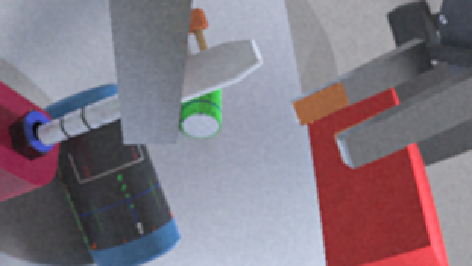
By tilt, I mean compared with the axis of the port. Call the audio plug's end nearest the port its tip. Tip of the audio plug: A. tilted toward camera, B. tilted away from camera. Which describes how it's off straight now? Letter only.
A

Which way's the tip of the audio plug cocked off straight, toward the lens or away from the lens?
Toward

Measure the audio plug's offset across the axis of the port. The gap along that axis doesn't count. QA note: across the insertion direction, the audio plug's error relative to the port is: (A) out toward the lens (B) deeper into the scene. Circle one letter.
A

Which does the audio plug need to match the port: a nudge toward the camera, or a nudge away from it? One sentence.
It needs a nudge away from the camera.

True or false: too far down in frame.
True

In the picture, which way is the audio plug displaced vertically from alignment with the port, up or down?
Down
